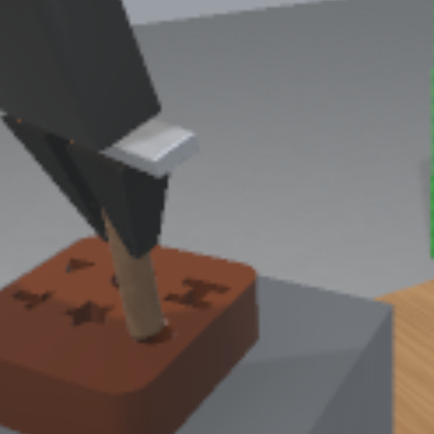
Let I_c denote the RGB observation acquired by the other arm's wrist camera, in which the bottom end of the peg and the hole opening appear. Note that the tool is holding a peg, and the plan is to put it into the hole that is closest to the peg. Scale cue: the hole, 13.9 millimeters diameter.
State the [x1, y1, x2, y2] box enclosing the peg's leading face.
[128, 315, 163, 337]
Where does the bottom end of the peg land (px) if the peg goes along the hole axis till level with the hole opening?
(146, 334)
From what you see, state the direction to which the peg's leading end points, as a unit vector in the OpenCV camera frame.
[0.15, 0.94, 0.31]
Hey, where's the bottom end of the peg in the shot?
(146, 326)
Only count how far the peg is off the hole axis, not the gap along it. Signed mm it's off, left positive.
3 mm
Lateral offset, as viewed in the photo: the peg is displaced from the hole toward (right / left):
Left
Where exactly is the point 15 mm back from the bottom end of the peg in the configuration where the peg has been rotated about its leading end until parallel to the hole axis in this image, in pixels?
(143, 286)
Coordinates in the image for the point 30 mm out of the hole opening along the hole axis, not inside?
(149, 252)
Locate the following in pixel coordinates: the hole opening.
(154, 331)
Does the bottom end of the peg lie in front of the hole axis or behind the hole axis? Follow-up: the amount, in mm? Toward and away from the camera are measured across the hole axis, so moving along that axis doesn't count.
Unclear from this view: probably between 5 mm in front and 5 mm behind. I'd look again from closer, or from another side.
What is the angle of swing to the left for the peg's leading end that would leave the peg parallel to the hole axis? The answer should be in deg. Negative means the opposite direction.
7
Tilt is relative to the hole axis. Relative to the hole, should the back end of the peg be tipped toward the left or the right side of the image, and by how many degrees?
Toward the right side, 7 degrees
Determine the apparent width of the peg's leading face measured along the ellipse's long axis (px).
36
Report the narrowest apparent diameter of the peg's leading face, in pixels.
21
